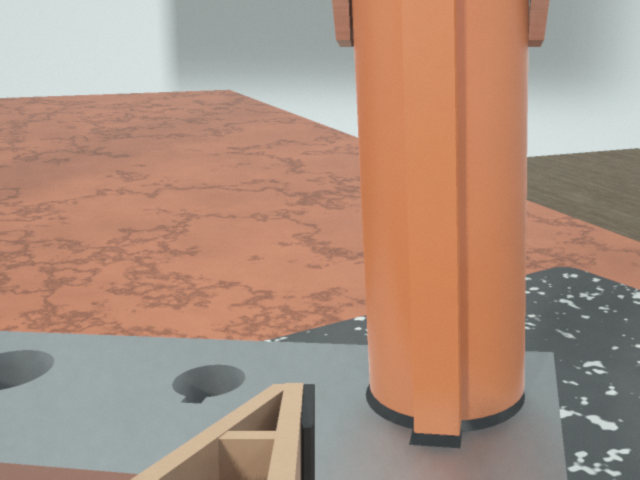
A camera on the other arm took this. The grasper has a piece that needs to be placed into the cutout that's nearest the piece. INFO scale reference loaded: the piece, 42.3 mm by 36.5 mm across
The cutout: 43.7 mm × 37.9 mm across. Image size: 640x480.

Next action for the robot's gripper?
It's lined up and straight, so push it straight in.
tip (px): (445, 383)
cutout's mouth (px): (444, 392)
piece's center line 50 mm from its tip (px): (442, 178)
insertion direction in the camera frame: [0.06, 0.96, 0.28]
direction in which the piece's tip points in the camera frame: [0.06, 0.96, 0.27]
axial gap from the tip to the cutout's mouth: 3 mm
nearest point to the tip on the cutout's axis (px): (443, 382)
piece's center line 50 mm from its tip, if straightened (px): (442, 178)
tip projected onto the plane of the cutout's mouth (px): (446, 392)
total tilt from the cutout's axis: 0 degrees
